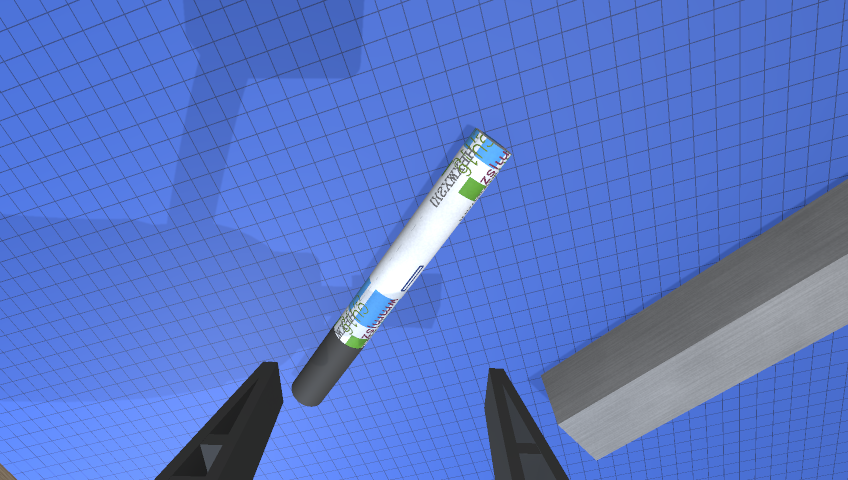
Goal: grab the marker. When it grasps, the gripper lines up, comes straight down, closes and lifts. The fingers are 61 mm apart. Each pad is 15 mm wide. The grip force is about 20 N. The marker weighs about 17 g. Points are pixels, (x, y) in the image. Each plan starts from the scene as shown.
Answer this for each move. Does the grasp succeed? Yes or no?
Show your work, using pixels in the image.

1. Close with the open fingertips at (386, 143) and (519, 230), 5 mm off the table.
Way in: clear.
The fingers overlap it by 11 mm from their tips.
Width at the pads: 15 mm
Once gripped, the pads press on it head-on.
Weight: about 17 g
Center of mass: (387, 284), 48 mm horizontally from the middle of where it's gripped
The pads can hold that.
Answer: Yes

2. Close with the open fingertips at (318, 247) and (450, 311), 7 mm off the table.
Way in: clear.
The fingers overlap it by 9 mm from their tips.
Width at the pads: 16 mm
Once gripped, the pads press on it head-on.
Weight: about 17 g
Center of mass: (387, 284), 1 mm horizontally from the middle of where it's gripped
The pads can hold that.
Answer: Yes

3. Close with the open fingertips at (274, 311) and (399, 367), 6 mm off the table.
Way in: clear.
The fingers overlap it by 11 mm from their tips.
Width at the pads: 17 mm
Once gripped, the pads press on it head-on.
Weight: about 17 g
Center of mass: (387, 284), 36 mm horizontally from the middle of where it's gripped
The pads can hold that.
Answer: Yes

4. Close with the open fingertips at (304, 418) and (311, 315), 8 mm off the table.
Way in: clear.
The fingers overlap it by 9 mm from their tips.
They meet a corner or a slope.
That's too steep for friction to hold.
Answer: No

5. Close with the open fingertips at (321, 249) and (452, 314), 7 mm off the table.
Way in: clear.
The fingers overlap it by 9 mm from their tips.
Width at the pads: 16 mm
Once gripped, the pads press on it head-on.
Weight: about 17 g
Center of mass: (387, 284), 0 mm horizontally from the middle of where it's gripped
The pads can hold that.
Answer: Yes

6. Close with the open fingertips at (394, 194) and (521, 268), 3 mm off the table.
Way in: clear.
The fingers overlap it by 14 mm from their tips.
Width at the pads: 19 mm
Once gripped, the pads press on it head-on.
Weight: about 17 g
Center of mass: (387, 284), 33 mm horizontally from the middle of where it's gripped
The pads can hold that.
Answer: Yes
